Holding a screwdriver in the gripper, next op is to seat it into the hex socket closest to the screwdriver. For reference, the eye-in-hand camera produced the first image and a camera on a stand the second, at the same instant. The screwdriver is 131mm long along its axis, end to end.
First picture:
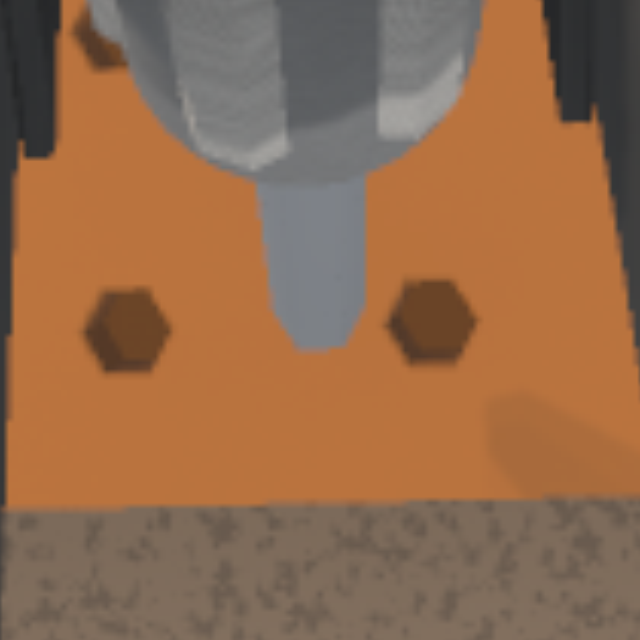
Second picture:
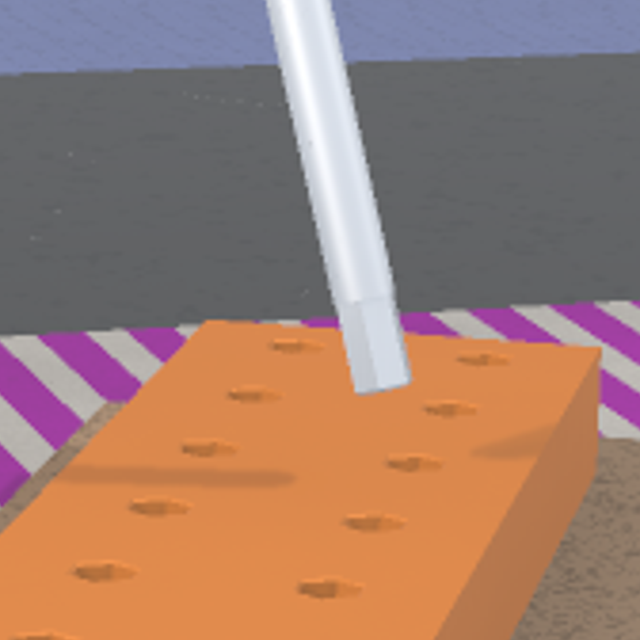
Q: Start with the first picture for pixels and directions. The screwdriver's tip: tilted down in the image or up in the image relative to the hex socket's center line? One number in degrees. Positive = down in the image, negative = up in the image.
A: 16
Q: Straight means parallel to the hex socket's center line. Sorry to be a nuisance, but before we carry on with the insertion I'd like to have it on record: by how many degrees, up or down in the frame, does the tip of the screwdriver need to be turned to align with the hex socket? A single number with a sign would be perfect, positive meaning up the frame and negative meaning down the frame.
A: +16°
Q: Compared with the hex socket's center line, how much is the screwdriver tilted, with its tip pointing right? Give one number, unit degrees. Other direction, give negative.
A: -7
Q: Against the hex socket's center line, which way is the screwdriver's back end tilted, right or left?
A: Right
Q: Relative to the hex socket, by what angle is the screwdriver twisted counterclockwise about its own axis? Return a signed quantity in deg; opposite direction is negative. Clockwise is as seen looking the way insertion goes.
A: 2
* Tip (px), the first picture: (318,309)
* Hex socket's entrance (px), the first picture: (431,322)
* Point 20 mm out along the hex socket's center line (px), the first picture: (400,355)
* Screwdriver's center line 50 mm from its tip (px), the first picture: (308,148)
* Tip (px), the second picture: (385,389)
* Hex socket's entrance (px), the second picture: (414,462)
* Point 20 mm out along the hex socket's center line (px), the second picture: (419,282)
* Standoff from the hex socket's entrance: 10 mm
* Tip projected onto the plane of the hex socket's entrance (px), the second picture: (382,478)
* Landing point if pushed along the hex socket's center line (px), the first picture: (336,295)
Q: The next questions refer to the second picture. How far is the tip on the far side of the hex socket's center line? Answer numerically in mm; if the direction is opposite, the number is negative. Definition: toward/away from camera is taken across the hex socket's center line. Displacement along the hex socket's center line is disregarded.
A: -7
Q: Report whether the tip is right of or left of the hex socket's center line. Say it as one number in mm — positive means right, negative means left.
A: -3
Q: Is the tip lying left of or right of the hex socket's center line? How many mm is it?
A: Left, 3 mm
